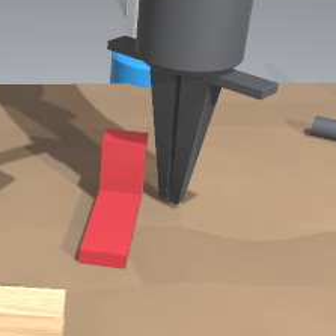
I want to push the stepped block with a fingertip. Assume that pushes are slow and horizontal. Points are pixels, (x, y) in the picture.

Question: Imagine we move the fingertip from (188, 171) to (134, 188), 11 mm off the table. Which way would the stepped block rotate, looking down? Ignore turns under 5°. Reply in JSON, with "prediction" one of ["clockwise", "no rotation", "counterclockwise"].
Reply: {"prediction": "counterclockwise"}
